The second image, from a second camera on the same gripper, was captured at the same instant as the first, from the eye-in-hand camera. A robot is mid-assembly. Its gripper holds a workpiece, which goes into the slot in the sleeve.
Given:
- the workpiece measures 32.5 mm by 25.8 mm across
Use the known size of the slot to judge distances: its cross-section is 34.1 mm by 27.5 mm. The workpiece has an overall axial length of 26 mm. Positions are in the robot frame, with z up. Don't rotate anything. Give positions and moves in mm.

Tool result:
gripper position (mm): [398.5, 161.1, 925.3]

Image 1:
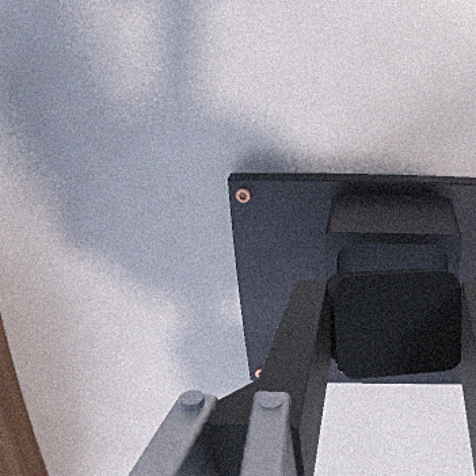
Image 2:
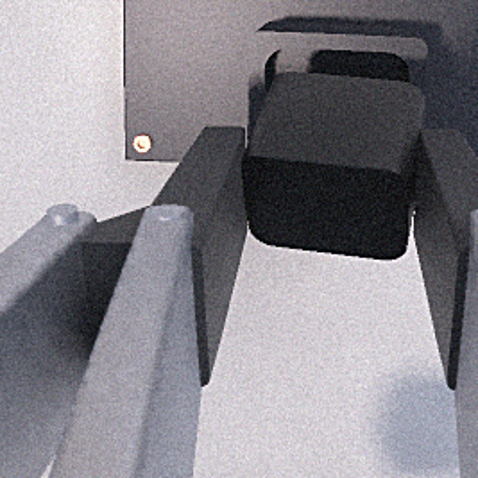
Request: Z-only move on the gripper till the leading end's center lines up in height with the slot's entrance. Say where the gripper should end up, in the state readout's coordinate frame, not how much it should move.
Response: [398.5, 161.1, 907.7]
